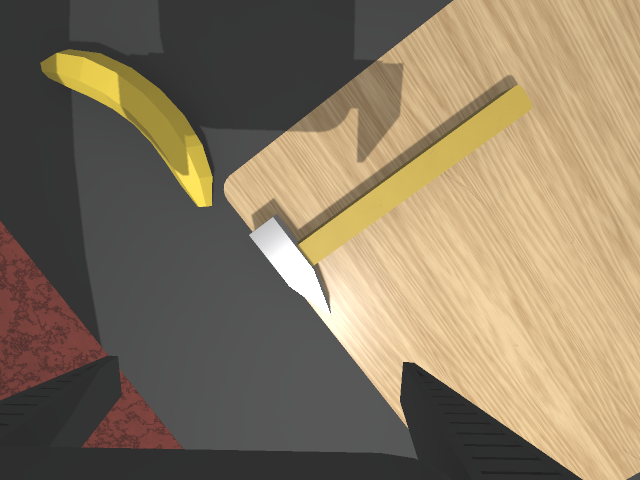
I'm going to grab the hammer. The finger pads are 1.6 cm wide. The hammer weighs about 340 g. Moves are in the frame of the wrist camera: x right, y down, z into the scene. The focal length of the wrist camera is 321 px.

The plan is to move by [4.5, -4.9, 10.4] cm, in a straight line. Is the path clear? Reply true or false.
true

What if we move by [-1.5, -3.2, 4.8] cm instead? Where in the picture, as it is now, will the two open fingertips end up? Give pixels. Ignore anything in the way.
[149, 274] and [349, 279]

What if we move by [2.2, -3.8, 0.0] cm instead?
[178, 271] and [459, 278]

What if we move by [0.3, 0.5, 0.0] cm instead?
[127, 390] and [408, 396]

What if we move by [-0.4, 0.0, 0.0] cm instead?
[109, 375] and [390, 381]

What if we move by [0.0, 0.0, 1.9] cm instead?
[148, 356] and [389, 361]

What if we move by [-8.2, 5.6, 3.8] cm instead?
[0, 458] and [214, 462]

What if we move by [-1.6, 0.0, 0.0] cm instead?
[76, 375] and [358, 381]
